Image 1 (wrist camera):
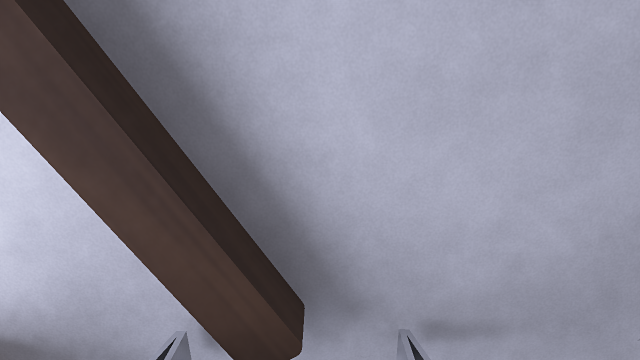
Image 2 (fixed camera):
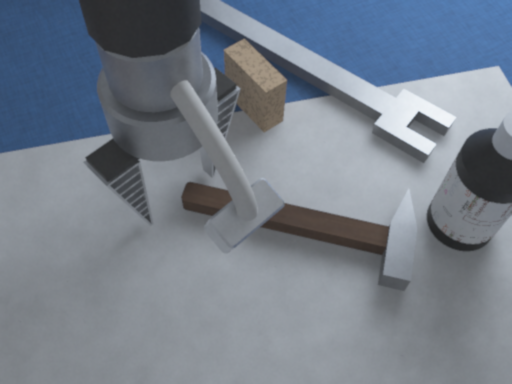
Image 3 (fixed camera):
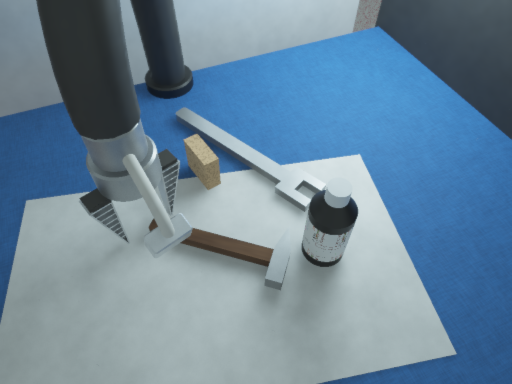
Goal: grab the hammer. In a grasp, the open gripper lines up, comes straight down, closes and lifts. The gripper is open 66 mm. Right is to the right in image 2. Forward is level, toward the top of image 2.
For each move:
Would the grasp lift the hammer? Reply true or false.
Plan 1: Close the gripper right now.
false
